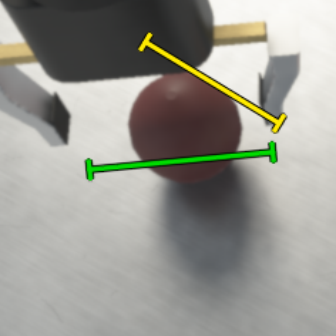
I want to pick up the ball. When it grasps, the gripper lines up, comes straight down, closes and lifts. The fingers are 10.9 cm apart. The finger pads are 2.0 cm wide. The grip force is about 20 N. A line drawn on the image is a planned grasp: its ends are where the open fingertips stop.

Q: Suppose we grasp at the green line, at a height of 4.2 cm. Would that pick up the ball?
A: No
